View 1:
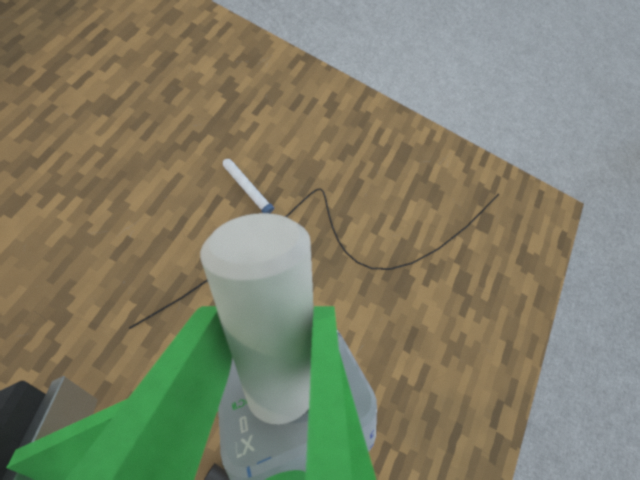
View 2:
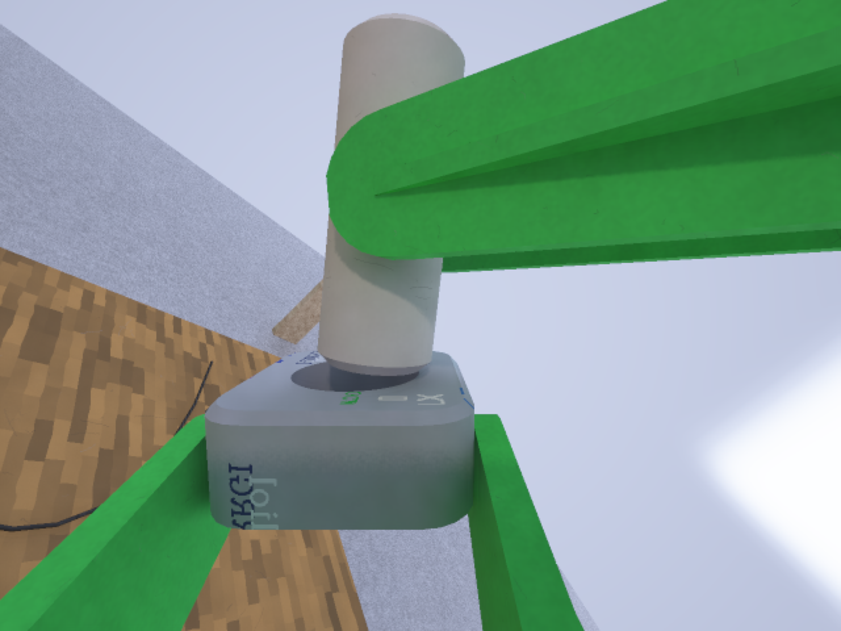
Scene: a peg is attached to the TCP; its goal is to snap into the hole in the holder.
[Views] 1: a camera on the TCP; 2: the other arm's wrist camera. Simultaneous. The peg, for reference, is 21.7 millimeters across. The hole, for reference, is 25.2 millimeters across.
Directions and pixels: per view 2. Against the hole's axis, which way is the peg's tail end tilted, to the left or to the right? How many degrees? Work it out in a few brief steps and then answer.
Leading end at (374, 363)
50 mm back along its center line: (401, 92)
If it were straight, that would be at (370, 89)
The difference has a component of 30.5 px to the right
At about 5.59 px/mm, that's 30.5 / 5.59 = 5.5 mm
Its tail end leans asin(5.5 / 50) = 6° that way, so its leading end points to the left
Final answer: Right, 6°

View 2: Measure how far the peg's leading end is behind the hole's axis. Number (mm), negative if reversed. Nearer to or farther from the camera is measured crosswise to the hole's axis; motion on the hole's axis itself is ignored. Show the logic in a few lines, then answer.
View 2: leading end at (374, 363), hole at (356, 372)
View 1: leading end at (282, 389), hole at (289, 380)
Let g be the gap along the axis, d the offset away from view 2's camera, and s the offset to the right in view 2
s ≈ 3.5 mm
In view 2 it looks 1.6 mm out along the axis: 0.97 g + 0.25 d - 0.01 s = 1.6
In view 1 it looks -2.6 mm across the axis (right is positive): 0.97 d + 0.24 s = -2.6
Solving: g = 2.6 mm, d = -3.5 mm
Final answer: -3.5

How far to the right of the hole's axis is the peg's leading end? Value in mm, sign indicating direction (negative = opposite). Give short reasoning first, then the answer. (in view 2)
Leading end at (374, 363), hole at (356, 372)
Gap along the axis ≈ 2.6 mm
Pushed straight in, it lands at (374, 376)
Its miss has a component of 18.0 px to the right
Scale that way ≈ 5.11 px/mm
Offset = 18.0 / 5.11 = 3.5 mm
Final answer: 3.5
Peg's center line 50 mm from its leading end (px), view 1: (260, 264)
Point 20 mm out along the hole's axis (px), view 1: (281, 337)
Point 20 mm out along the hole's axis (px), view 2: (354, 272)
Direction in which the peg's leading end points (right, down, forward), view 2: [-0.11, 0.99, 0.09]
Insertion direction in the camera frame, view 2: [0.00, 0.99, 0.11]
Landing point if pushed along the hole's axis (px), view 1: (283, 394)

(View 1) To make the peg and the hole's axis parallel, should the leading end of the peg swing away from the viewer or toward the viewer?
Toward

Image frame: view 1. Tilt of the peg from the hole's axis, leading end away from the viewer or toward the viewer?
Away
